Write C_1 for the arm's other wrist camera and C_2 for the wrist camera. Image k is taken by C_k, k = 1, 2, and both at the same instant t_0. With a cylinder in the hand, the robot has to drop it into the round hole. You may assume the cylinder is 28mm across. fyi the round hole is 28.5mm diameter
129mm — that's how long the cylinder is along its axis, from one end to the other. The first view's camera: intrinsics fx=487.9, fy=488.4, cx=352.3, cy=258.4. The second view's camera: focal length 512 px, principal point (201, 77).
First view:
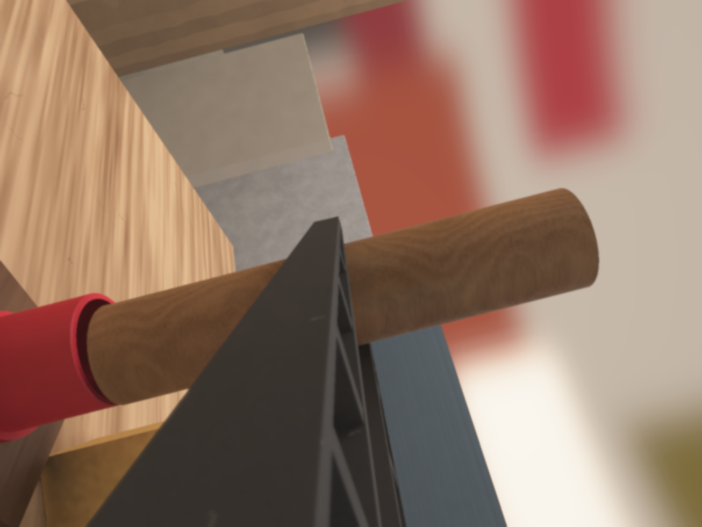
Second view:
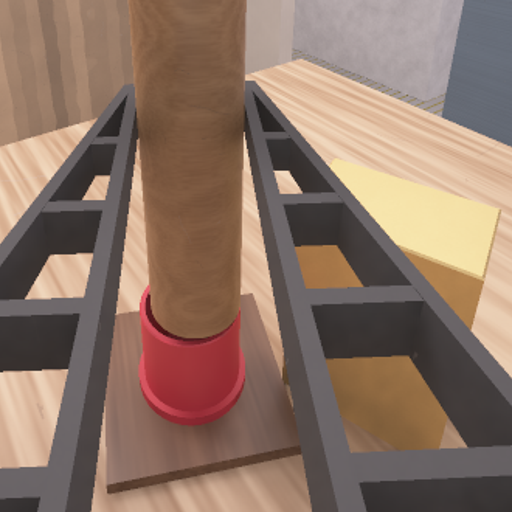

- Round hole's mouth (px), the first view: (108, 348)
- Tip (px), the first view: (117, 354)
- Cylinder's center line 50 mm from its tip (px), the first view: (292, 309)
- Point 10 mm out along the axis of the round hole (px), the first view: (142, 339)
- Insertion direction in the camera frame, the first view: [-0.97, 0.25, 0.02]
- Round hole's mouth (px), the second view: (190, 302)
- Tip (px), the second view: (195, 299)
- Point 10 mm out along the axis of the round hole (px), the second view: (189, 278)
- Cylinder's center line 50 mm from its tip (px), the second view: (192, 163)
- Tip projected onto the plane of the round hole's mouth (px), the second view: (195, 305)
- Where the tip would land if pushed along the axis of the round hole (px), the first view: (109, 356)
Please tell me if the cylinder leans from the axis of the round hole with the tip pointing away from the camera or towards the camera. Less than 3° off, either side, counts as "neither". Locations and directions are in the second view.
neither
